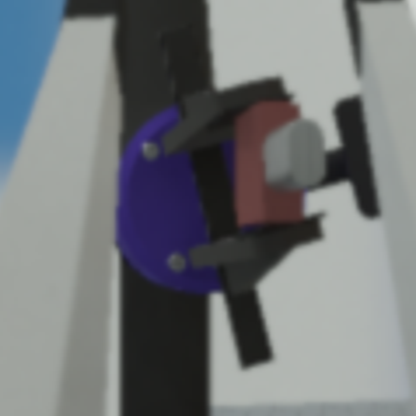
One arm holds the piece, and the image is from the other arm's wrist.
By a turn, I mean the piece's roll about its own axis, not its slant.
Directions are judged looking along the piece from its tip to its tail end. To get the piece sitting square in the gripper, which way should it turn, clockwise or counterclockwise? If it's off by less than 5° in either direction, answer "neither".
Counterclockwise
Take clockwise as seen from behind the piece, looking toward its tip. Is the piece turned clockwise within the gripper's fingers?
No
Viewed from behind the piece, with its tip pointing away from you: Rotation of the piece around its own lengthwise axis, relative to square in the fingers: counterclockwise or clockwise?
Counterclockwise
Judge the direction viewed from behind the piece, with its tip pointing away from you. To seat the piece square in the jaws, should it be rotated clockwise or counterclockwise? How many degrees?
Clockwise, 13°
